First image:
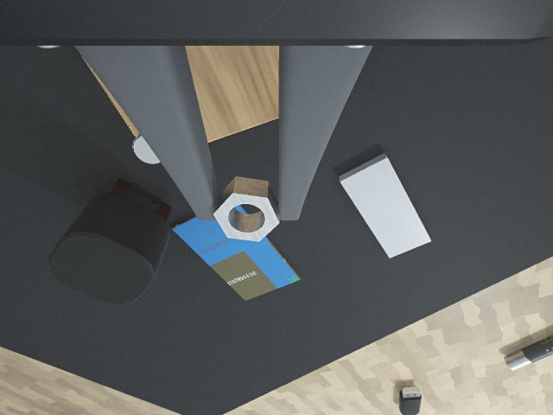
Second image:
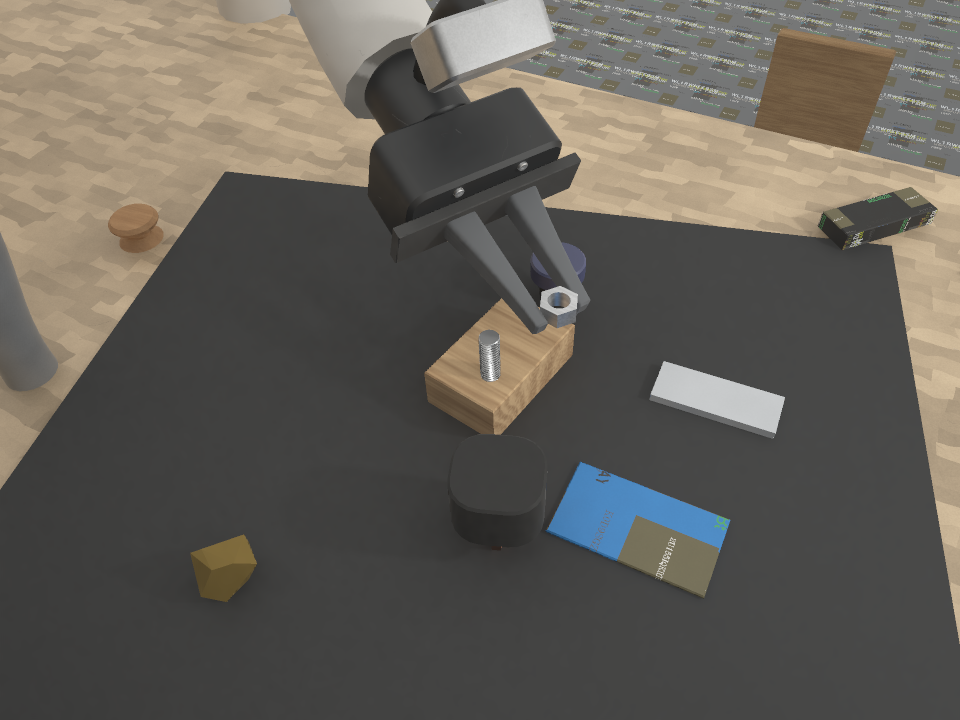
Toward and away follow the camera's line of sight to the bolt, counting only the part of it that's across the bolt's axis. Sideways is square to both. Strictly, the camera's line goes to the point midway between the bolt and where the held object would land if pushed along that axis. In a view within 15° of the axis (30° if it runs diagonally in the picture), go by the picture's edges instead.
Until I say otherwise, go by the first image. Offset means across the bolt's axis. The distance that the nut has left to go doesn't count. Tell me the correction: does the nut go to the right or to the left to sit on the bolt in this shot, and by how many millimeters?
To the left, 31.7 millimeters

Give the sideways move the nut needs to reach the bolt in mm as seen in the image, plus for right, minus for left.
-31.7 mm

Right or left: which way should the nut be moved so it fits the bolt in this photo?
left
